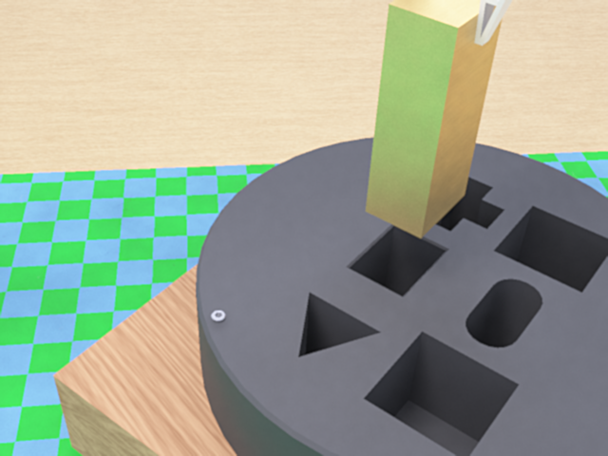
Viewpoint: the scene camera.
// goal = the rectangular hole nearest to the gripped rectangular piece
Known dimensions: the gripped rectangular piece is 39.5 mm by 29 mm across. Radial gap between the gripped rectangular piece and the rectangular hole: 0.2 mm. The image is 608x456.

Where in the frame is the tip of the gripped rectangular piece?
(415, 203)
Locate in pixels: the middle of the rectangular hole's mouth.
(398, 257)
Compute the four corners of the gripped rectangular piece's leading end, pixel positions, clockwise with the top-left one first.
(365, 211), (410, 171), (464, 195), (421, 238)
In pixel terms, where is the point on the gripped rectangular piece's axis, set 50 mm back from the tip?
(431, 109)
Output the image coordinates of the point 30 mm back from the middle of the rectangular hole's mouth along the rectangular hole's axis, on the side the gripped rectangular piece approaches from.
(406, 208)
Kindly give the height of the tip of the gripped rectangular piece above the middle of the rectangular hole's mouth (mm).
27.7 mm
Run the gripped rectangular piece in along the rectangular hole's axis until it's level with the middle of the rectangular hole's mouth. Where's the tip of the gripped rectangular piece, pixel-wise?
(408, 248)
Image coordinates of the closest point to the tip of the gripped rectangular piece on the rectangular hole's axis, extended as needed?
(405, 212)
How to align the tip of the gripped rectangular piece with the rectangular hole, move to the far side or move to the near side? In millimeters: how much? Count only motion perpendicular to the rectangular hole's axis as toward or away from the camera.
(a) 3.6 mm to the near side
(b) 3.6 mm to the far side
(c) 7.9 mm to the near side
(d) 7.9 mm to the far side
c
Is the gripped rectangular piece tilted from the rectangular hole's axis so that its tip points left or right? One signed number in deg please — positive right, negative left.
0
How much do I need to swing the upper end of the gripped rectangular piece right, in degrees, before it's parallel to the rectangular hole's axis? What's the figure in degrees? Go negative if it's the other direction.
0
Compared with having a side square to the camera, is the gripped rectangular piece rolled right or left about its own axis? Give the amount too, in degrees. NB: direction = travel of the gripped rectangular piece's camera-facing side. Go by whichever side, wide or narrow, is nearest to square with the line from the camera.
left, 25 degrees
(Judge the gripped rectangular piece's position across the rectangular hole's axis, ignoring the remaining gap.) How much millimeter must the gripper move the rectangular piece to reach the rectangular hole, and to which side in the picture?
3.8 mm to the left
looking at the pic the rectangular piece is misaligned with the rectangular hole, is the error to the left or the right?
to the right
